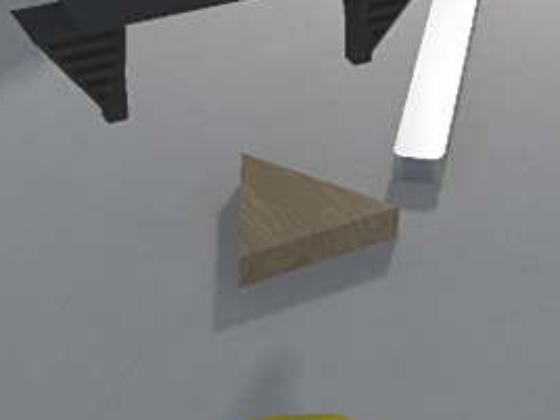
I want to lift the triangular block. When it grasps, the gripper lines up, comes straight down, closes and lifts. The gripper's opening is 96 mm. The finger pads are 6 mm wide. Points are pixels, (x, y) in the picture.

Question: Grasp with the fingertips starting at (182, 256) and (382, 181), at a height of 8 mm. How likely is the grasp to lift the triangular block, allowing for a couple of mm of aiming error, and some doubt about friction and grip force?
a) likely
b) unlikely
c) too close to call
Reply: c
